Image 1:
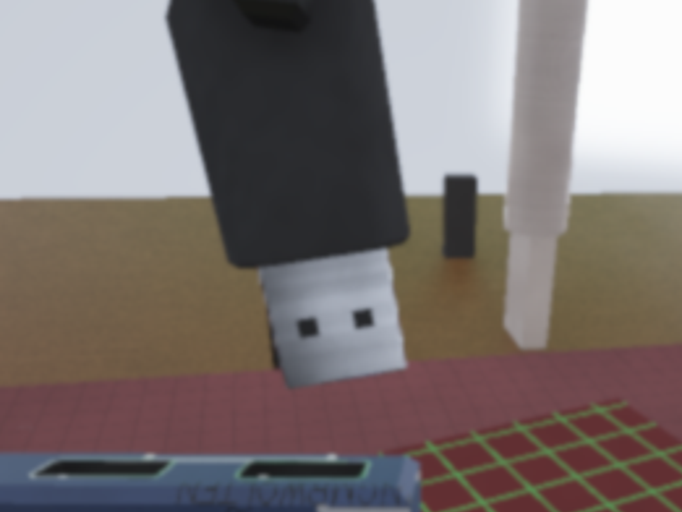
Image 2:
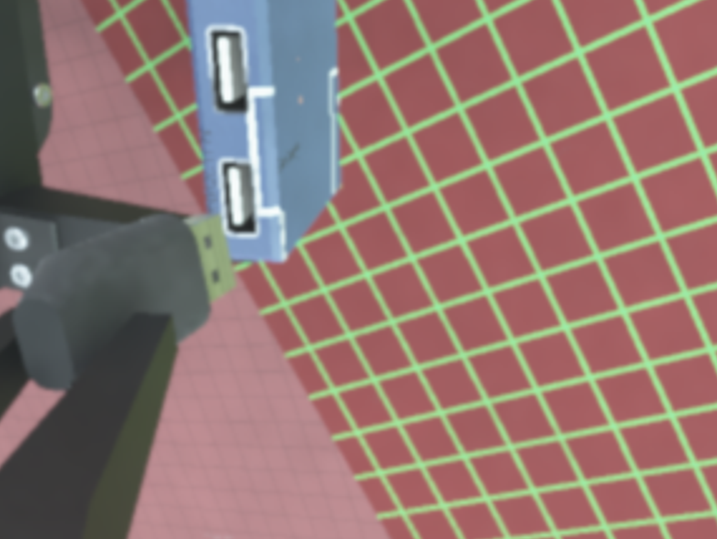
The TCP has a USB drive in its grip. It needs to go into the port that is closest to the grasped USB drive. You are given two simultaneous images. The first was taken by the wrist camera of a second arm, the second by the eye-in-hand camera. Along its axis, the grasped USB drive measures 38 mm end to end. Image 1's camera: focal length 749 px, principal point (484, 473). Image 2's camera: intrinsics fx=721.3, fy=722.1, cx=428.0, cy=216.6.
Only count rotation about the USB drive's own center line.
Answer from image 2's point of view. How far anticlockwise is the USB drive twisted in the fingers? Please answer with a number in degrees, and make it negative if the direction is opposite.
10

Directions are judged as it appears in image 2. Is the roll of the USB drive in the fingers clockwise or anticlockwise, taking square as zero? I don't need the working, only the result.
Anticlockwise

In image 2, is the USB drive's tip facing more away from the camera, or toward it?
Away
